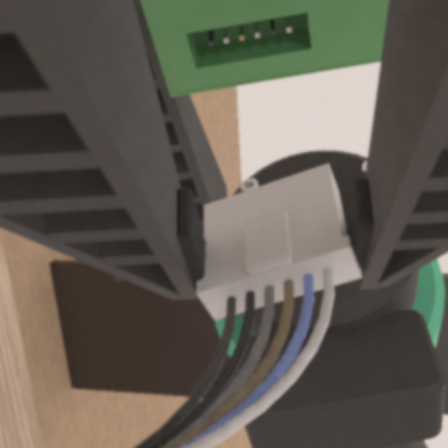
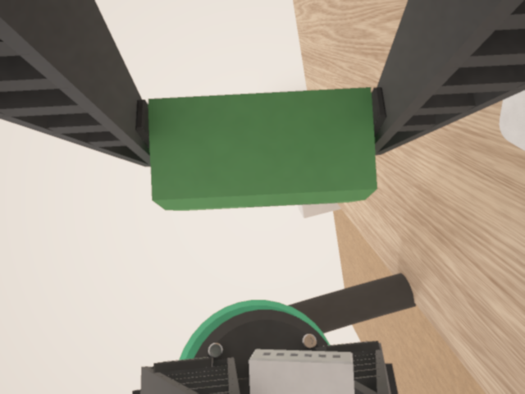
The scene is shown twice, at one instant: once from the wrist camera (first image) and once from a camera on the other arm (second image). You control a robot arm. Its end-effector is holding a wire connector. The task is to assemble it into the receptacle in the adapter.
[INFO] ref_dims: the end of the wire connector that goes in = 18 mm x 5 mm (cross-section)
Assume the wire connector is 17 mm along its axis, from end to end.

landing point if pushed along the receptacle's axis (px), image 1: (264, 92)
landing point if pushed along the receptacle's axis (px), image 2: (292, 203)
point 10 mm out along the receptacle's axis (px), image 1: (251, 74)
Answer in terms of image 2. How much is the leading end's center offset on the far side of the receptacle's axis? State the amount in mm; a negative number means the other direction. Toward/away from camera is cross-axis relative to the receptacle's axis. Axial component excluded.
-9
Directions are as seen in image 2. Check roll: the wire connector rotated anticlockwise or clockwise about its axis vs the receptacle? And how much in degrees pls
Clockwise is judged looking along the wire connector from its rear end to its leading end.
11.2 deg anticlockwise
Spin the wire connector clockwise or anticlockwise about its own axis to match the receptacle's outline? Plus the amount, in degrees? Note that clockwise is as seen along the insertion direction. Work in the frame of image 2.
11.2 deg clockwise
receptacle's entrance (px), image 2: (293, 204)
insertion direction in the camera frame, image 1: [-0.06, -0.77, 0.64]
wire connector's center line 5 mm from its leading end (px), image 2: (302, 383)
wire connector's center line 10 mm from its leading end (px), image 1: (275, 246)
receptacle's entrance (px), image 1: (249, 41)
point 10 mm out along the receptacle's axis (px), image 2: (296, 253)
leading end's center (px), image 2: (301, 355)
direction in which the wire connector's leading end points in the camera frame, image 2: [-0.04, -1.00, 0.04]
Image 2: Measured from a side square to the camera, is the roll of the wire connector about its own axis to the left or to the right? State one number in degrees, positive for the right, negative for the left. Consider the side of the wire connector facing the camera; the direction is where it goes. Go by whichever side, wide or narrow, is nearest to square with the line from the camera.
-6.8
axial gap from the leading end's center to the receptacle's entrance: 27 mm
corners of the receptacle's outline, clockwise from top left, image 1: (185, 33), (307, 12), (311, 49), (195, 68)
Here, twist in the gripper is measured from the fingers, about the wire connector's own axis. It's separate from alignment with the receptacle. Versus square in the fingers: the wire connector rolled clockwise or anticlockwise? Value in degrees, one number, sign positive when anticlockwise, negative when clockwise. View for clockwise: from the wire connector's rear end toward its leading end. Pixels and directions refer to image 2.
+17.8
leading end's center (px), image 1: (271, 196)
